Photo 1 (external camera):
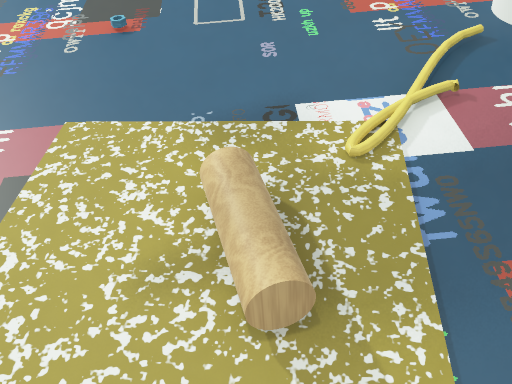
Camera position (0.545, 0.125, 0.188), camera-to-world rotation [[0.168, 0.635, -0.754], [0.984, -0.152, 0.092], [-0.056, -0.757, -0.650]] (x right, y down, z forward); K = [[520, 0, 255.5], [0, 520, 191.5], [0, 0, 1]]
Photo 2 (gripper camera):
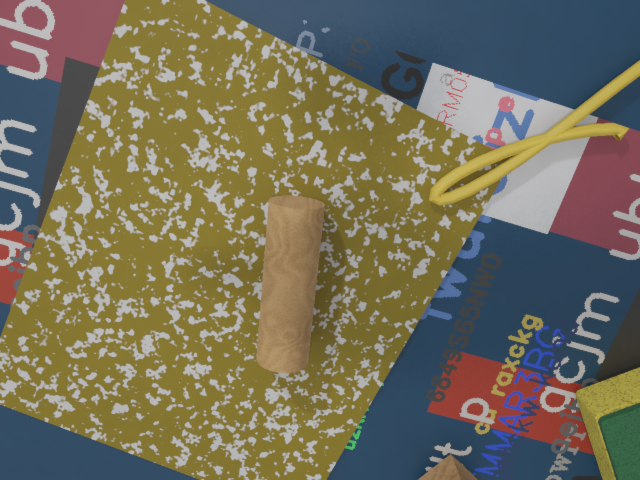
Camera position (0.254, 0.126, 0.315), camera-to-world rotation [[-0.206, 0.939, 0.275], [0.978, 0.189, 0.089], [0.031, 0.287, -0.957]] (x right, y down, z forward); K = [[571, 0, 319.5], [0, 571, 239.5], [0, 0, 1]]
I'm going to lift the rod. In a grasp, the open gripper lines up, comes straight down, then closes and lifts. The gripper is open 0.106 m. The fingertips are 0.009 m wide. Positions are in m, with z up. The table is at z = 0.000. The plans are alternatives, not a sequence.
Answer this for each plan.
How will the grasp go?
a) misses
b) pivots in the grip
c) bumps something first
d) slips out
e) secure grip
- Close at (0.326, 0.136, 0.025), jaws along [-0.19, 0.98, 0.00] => d
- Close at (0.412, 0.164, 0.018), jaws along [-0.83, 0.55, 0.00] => d
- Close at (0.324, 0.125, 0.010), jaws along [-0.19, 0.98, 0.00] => e
